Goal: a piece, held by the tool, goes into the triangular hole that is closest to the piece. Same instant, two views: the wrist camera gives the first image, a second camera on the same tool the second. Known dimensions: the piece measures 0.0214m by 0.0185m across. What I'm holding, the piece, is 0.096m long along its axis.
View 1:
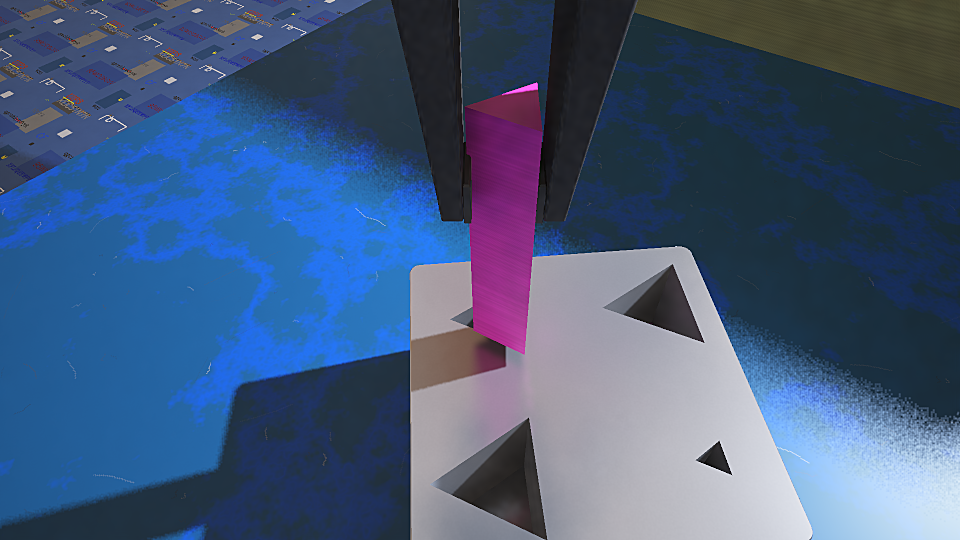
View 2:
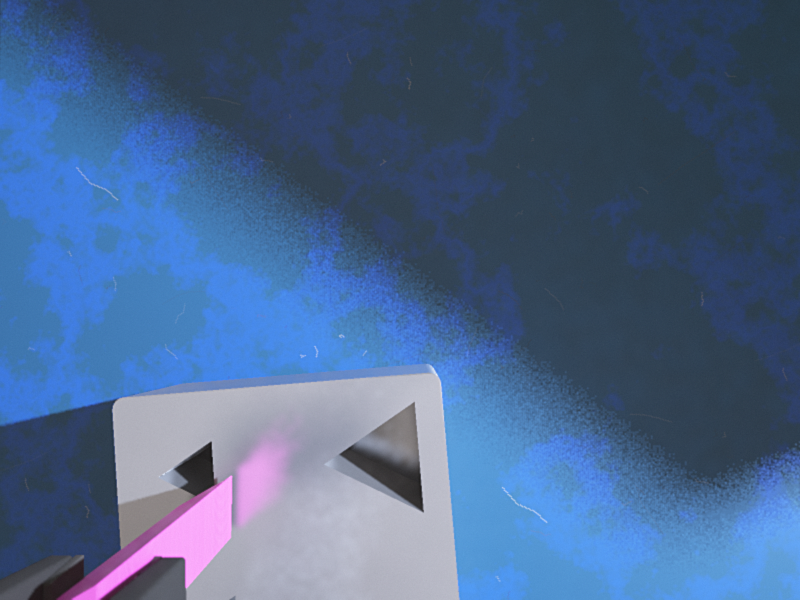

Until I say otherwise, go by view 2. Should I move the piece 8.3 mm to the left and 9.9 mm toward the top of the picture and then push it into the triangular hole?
Not yet. Twist the piece 5° anticlockwise, as seen from its back end. Then make that move, and guide it straight in.
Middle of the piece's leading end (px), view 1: (506, 330)
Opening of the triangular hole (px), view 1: (484, 316)
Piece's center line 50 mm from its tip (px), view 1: (510, 236)
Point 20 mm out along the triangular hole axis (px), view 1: (483, 284)
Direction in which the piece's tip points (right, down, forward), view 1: [0.01, 0.66, 0.75]
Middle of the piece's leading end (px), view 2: (213, 506)
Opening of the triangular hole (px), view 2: (195, 474)
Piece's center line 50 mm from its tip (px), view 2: (156, 557)
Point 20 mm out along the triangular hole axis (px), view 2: (174, 488)
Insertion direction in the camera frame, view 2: [0.02, 0.05, 1.00]
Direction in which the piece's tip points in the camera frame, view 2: [0.02, 0.05, 1.00]
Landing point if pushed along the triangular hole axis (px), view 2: (217, 502)
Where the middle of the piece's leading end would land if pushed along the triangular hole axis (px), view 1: (506, 337)
